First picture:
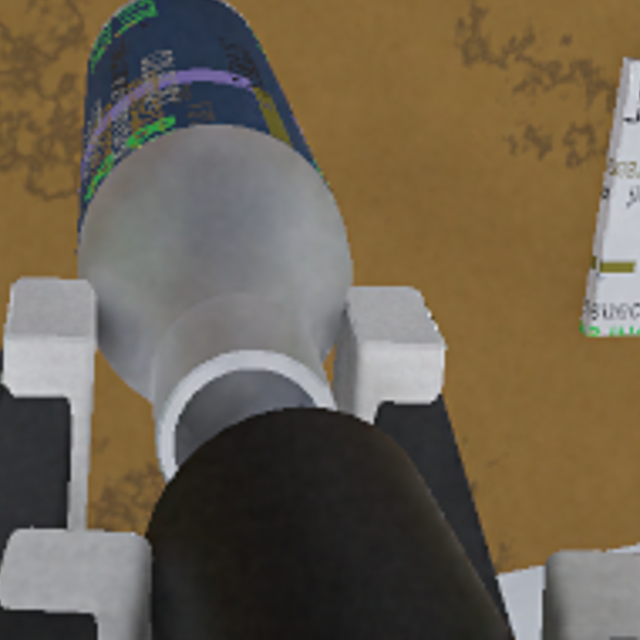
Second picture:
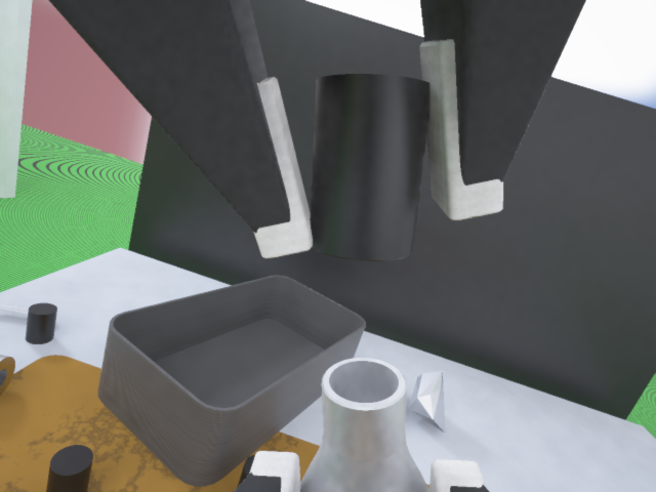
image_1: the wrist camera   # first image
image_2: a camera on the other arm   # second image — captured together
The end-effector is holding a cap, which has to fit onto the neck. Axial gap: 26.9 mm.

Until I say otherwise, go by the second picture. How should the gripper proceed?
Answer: Swing the cap's back end 5° left, pivoting on its leading end. Move the cap 0.6 mm right and 7.9 mm towards the camera. Then slide it straight on.
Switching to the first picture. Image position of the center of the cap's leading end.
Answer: (289, 548)
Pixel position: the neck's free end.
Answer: (249, 441)
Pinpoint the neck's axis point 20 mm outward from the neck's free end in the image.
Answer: (278, 586)
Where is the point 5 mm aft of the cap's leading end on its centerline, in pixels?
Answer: (306, 594)
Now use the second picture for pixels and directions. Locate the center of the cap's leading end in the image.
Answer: (360, 246)
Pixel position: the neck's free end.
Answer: (363, 380)
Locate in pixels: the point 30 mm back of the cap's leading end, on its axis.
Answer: (373, 93)
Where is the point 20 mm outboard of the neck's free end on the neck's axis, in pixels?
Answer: (363, 290)
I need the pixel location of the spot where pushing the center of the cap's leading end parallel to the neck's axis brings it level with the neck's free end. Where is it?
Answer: (360, 359)
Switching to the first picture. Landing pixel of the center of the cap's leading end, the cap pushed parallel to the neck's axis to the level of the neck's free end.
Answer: (247, 361)
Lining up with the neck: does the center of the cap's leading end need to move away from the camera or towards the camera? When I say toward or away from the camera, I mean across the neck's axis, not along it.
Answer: away
